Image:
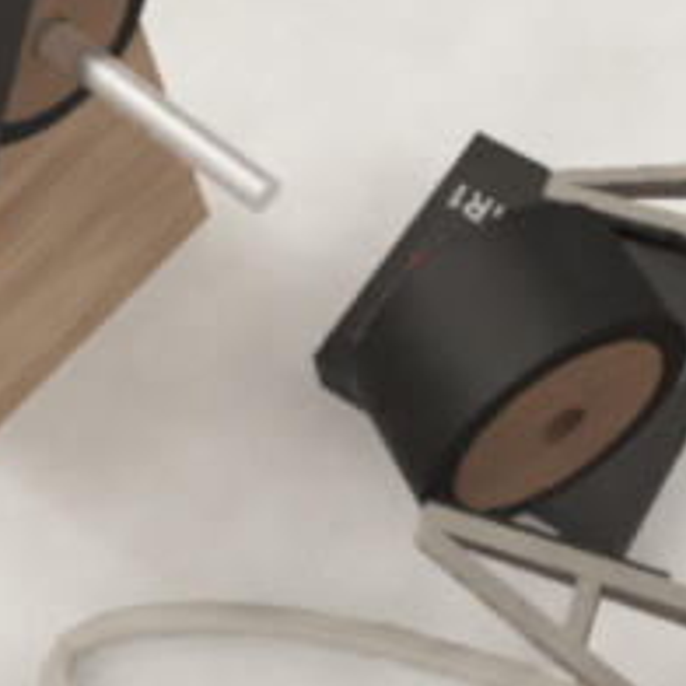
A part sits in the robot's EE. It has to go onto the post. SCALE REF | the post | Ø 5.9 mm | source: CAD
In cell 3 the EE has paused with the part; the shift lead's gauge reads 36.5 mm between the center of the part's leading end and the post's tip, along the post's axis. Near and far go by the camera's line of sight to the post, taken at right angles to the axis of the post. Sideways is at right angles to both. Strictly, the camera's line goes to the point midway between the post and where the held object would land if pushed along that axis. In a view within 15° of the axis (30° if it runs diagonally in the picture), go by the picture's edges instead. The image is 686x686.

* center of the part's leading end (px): (481, 303)
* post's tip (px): (266, 196)
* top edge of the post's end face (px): (279, 179)
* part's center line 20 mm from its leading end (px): (558, 421)
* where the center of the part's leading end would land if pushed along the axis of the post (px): (286, 162)
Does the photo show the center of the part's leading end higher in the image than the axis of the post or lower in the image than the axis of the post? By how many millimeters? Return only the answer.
higher, 5.5 mm
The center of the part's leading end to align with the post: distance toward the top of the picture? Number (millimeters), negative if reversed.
-5.5
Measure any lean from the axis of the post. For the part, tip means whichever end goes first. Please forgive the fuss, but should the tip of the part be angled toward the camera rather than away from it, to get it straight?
Yes
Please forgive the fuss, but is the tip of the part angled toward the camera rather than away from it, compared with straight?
No
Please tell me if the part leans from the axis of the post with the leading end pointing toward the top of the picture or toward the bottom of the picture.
up
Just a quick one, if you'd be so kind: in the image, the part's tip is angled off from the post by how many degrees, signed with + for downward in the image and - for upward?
-18°
